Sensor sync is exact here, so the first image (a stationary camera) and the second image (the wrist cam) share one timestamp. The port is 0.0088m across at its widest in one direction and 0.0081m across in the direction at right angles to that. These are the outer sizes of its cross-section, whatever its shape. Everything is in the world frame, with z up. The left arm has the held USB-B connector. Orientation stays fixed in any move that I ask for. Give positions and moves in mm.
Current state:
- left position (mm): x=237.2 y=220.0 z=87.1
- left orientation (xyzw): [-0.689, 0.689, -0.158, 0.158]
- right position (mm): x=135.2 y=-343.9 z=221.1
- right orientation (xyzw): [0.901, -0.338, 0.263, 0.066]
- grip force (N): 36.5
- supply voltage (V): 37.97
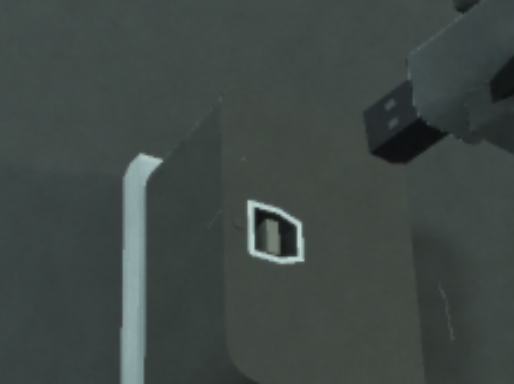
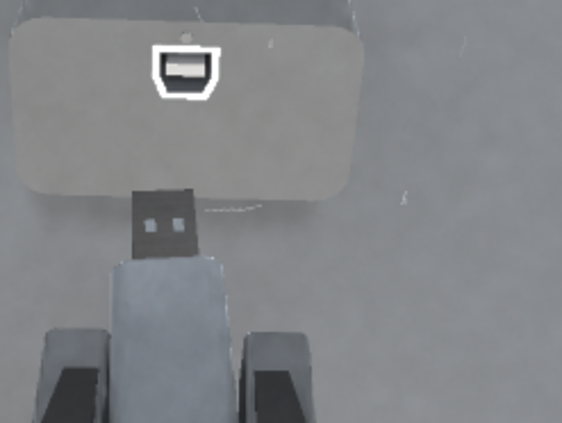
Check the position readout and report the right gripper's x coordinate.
135.2 mm
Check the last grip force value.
36.5 N
